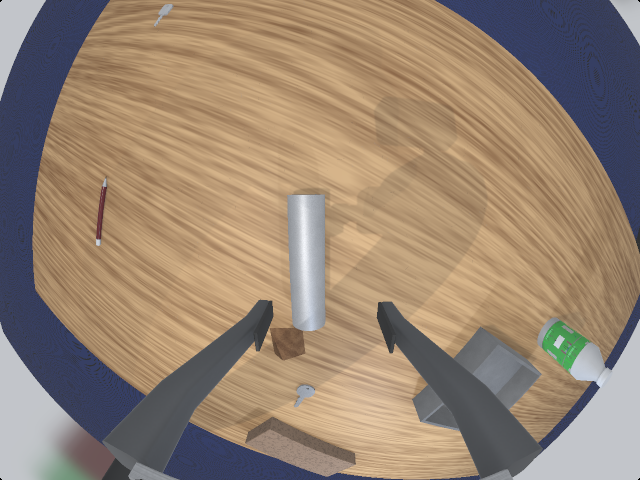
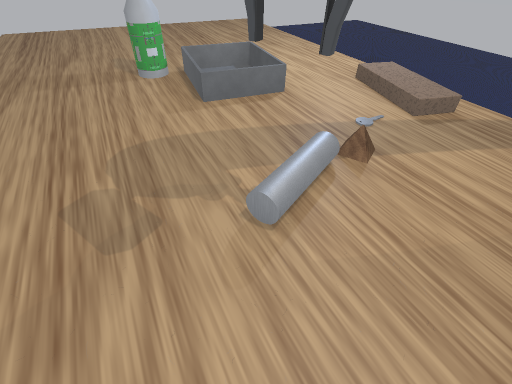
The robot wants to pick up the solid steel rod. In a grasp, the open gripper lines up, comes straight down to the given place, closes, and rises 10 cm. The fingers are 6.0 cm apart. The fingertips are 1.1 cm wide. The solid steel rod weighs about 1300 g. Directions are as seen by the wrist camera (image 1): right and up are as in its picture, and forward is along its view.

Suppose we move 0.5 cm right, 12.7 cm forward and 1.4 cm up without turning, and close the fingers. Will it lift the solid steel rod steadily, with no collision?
No

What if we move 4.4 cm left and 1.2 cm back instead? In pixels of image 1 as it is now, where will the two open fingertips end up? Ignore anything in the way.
(196, 309) and (299, 317)

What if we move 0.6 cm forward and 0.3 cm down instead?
(275, 311) and (374, 312)
